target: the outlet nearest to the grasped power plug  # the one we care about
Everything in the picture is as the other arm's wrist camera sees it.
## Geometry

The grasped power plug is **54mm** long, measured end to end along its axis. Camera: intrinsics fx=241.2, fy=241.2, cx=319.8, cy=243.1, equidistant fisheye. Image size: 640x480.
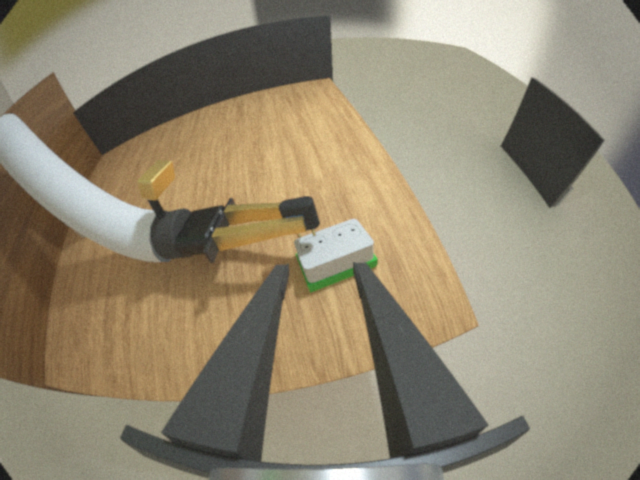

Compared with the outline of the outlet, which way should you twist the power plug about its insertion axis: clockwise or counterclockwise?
Twist it counterclockwise.
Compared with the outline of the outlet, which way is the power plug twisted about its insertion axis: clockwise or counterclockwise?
It's twisted clockwise.
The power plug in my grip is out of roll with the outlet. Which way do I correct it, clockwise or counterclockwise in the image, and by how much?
Counterclockwise, by 20.7°.
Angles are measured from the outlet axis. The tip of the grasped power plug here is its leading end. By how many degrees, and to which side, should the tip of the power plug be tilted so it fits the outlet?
3.3° to the left
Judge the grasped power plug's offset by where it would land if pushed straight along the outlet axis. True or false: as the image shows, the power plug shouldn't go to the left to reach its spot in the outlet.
True
